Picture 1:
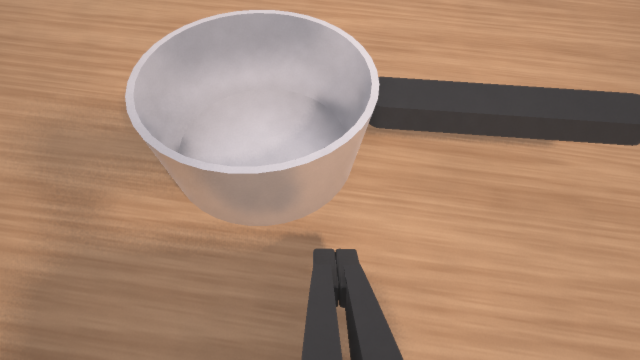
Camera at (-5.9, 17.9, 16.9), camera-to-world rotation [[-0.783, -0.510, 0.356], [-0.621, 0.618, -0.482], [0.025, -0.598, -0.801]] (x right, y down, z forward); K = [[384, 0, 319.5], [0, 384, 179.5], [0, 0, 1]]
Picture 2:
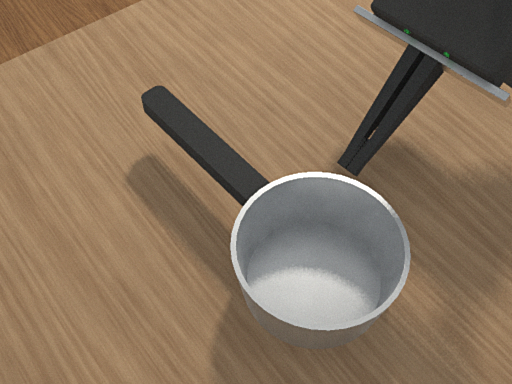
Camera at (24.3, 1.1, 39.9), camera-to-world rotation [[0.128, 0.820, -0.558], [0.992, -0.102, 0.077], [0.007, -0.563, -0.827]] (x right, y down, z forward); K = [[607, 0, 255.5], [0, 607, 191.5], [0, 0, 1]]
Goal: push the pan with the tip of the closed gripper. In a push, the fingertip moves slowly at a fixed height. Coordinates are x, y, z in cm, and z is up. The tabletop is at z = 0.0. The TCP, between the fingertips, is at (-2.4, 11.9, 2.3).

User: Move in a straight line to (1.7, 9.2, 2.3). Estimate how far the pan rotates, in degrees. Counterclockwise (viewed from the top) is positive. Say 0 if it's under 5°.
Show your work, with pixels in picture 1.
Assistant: The push goes from (334, 257) to (300, 170).
In picture 1, it goes mostly up.
The center of mass is at (282, 124).
The push's line passes through the center of mass.
Pushing up, through the center of mass, slides it with almost no turn.
Answer: 0

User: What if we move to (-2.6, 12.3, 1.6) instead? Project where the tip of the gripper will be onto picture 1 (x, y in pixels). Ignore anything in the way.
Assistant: (332, 276)

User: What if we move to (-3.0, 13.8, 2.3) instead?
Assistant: (317, 302)

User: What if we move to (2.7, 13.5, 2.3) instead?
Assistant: (221, 217)

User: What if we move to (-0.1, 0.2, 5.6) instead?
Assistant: (440, 39)

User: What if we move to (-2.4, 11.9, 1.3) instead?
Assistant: (333, 267)

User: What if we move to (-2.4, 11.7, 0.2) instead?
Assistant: (334, 273)
